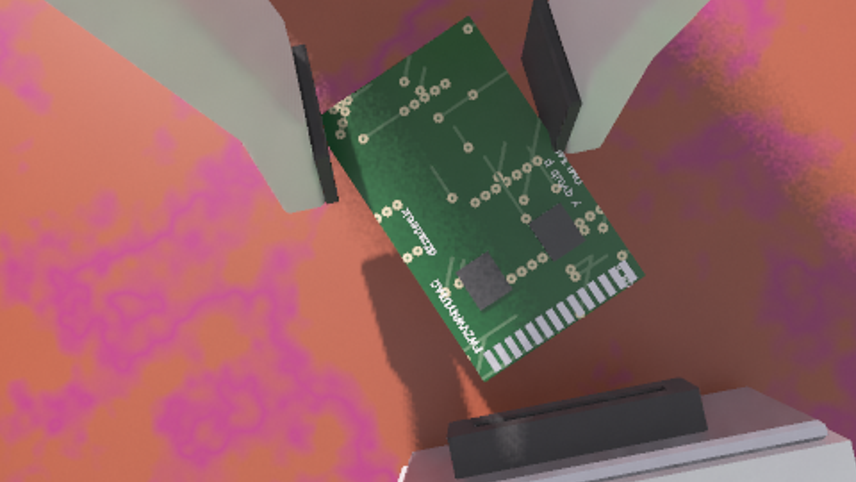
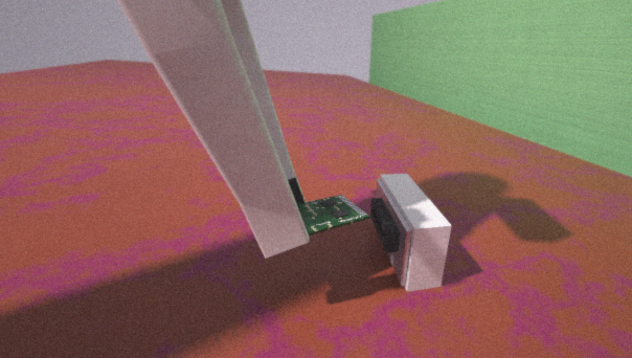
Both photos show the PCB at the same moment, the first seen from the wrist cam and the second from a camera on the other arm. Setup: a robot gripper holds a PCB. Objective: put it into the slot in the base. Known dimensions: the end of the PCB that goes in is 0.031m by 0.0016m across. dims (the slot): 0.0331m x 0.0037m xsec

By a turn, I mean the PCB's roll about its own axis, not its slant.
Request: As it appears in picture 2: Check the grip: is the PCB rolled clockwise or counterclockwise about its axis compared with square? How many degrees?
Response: Clockwise, 7 degrees
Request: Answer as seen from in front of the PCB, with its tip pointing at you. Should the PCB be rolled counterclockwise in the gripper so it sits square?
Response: No
